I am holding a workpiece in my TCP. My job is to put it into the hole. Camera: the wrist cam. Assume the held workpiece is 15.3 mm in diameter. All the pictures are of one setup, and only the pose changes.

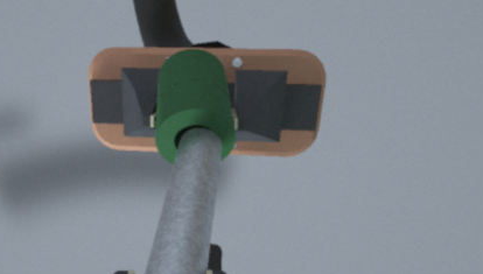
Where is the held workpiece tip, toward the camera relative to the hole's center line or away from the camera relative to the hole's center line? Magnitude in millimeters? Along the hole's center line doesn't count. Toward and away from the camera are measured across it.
1 mm away
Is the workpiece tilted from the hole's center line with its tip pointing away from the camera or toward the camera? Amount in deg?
7 degrees away
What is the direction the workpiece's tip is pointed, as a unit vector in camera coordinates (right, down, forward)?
[0.16, -0.69, 0.71]

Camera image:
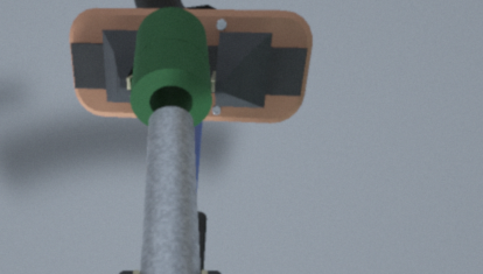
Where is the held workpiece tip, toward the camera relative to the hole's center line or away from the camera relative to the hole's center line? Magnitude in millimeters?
0 mm
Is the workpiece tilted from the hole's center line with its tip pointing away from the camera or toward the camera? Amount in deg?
0 degrees
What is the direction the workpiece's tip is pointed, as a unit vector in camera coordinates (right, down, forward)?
[-0.01, -0.82, 0.58]

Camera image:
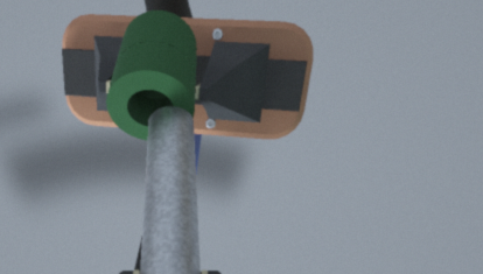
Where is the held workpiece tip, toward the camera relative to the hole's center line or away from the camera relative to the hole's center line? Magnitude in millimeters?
4 mm away
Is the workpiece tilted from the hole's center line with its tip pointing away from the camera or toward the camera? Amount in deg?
3 degrees toward
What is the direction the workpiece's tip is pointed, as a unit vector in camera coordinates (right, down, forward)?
[-0.01, -0.82, 0.58]

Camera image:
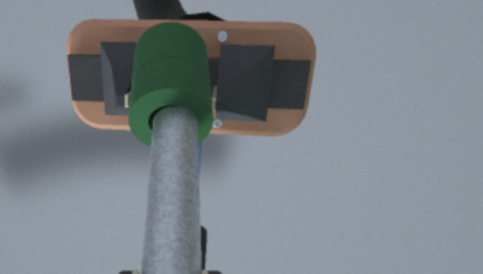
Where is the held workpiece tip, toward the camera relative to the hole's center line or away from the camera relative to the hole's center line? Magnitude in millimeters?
1 mm toward
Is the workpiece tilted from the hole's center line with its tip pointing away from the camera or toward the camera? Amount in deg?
0 degrees
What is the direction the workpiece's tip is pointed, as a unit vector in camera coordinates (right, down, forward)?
[0.01, -0.82, 0.58]

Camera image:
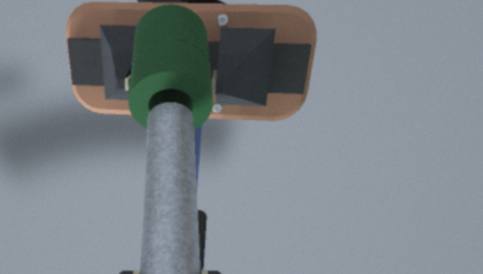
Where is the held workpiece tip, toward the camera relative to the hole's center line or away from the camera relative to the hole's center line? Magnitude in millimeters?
0 mm
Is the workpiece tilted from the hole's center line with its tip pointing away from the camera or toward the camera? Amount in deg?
0 degrees
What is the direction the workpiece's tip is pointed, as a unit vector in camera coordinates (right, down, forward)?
[-0.01, -0.84, 0.55]

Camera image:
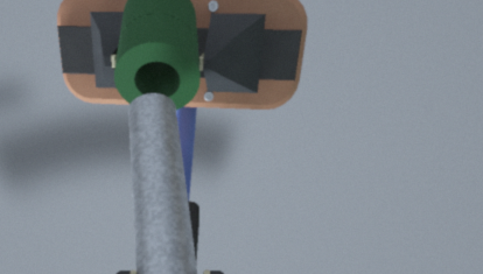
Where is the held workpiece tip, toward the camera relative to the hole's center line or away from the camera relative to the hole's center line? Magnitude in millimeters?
2 mm away
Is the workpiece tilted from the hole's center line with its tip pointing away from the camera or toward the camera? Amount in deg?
7 degrees toward
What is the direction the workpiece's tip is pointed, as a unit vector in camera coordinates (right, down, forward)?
[-0.11, -0.88, 0.47]
